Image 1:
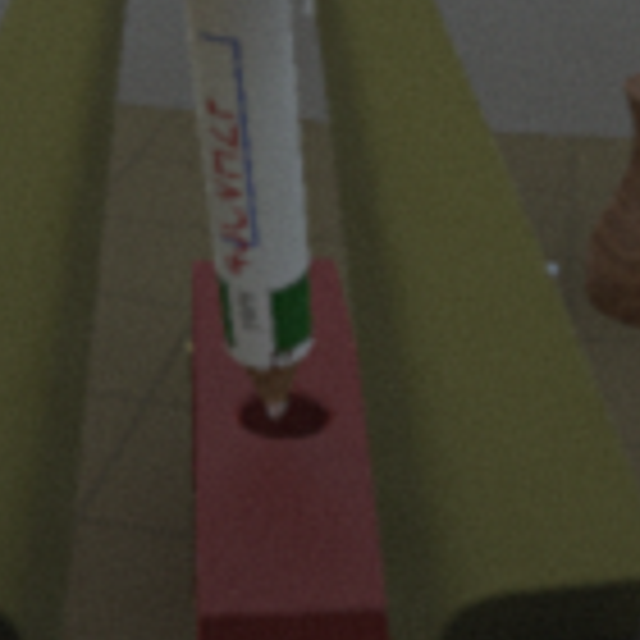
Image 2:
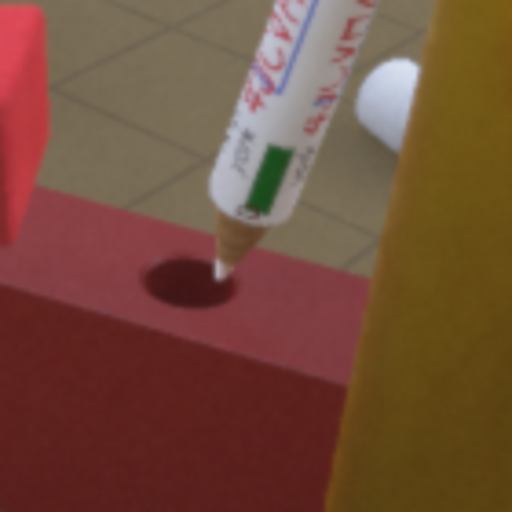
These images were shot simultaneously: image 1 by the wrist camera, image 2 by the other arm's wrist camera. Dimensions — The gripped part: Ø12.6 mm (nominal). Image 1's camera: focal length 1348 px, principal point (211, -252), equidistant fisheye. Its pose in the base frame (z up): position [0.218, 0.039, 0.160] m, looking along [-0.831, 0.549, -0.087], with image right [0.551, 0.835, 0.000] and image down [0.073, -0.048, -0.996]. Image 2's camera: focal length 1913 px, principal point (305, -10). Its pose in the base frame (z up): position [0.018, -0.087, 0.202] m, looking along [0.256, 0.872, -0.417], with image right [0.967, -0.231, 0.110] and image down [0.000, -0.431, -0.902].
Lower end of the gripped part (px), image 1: (276, 414)
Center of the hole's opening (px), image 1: (284, 412)
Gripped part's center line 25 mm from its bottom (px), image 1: (265, 295)
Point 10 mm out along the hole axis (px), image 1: (285, 358)
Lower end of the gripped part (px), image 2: (219, 277)
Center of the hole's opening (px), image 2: (190, 279)
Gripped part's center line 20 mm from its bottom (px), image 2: (258, 178)
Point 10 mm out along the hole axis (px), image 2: (196, 222)
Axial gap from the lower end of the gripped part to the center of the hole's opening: 3 mm
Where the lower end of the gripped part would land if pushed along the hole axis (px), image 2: (217, 292)
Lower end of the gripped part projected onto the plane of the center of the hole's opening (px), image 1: (276, 429)
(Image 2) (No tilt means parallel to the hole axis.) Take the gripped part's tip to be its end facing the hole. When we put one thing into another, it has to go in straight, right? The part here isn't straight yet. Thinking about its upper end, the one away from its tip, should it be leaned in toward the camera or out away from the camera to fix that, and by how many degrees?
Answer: Out away from the camera, 10 degrees.
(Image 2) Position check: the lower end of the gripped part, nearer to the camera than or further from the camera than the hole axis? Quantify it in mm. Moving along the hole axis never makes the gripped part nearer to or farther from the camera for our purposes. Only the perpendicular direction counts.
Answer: 3 mm nearer
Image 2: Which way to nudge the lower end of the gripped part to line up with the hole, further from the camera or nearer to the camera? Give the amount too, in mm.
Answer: 3 mm further
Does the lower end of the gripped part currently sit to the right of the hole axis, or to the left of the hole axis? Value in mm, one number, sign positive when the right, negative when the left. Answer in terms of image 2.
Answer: 4
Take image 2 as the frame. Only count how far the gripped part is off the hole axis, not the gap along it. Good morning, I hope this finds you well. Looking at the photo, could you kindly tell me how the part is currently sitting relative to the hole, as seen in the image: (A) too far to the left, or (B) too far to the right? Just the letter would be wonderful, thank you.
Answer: B
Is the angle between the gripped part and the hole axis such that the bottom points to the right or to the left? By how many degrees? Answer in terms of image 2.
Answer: 11° left
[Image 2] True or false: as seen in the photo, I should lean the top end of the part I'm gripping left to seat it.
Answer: True
